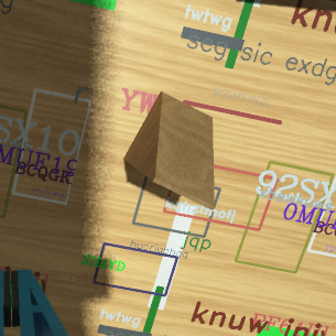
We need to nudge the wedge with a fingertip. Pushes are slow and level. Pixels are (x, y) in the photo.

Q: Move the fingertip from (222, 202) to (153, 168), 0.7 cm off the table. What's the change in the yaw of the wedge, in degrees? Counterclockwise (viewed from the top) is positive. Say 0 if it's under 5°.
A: -50
